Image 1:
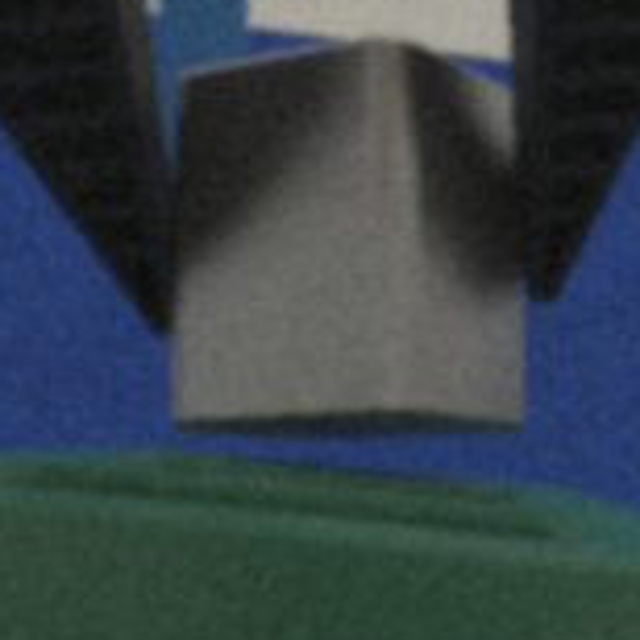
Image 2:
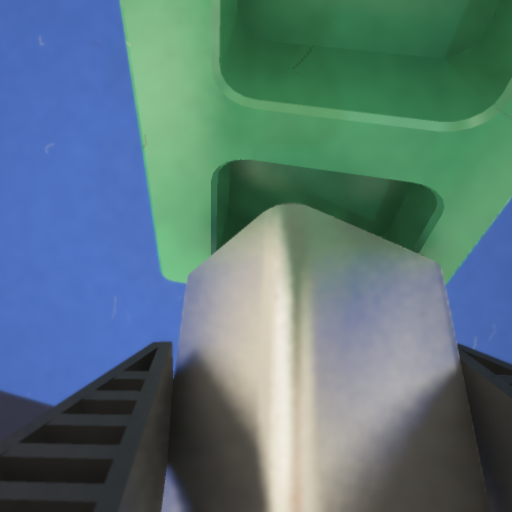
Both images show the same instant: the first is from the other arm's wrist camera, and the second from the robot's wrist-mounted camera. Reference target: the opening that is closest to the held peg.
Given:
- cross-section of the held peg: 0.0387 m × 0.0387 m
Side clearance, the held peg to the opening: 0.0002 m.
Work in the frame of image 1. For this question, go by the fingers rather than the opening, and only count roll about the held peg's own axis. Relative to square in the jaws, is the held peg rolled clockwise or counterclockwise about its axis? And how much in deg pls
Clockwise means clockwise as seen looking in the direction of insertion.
31° clockwise
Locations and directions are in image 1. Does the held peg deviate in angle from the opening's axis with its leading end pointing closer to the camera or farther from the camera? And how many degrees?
3° closer
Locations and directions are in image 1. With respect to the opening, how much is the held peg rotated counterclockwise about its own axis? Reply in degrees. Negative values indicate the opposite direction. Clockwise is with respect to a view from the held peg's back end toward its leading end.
-30
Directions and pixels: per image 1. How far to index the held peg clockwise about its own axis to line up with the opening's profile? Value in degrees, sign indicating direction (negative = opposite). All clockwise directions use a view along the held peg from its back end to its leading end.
-30
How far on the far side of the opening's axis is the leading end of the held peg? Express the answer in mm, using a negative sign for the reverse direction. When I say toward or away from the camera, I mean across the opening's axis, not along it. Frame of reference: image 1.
3.8
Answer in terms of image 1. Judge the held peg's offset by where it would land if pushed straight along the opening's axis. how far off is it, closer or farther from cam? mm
farther, 3.8 mm
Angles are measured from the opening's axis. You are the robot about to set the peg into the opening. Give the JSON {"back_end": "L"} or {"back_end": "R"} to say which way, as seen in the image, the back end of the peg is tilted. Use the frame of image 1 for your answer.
{"back_end": "L"}
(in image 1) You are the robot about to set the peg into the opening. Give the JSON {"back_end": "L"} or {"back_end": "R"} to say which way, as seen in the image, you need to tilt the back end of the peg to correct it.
{"back_end": "R"}
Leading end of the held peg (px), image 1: (351, 430)
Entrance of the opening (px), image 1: (345, 469)
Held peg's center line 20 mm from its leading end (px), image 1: (350, 287)
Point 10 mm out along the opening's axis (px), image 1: (353, 396)
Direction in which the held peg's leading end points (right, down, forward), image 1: [0.01, 0.99, -0.15]
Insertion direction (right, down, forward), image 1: [-0.10, 0.99, -0.10]
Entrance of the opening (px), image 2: (310, 240)
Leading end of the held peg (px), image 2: (304, 272)
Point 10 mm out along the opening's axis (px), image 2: (306, 282)
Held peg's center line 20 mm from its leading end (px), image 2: (307, 369)
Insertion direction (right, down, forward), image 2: [0.22, -0.77, 0.59]
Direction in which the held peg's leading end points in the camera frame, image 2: [0.11, -0.82, 0.56]
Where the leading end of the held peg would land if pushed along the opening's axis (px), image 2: (307, 250)
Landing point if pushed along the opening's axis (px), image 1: (347, 469)
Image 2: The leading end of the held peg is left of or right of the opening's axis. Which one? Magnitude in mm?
0.4 mm left
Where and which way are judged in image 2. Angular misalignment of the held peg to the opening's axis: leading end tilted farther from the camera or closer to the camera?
Closer
